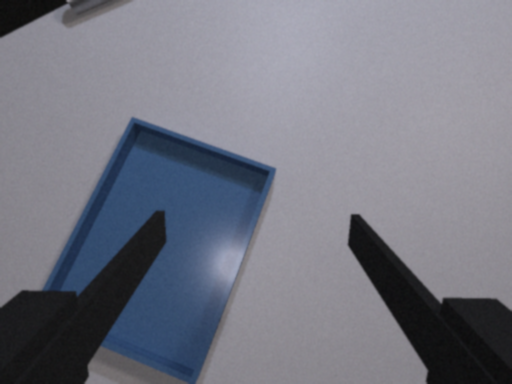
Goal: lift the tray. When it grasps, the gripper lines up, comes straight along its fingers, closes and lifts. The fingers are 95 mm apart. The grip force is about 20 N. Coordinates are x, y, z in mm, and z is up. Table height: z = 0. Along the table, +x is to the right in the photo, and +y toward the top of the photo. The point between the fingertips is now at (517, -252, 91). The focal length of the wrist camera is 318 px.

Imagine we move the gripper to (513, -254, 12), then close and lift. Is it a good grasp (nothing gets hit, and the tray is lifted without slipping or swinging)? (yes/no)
yes
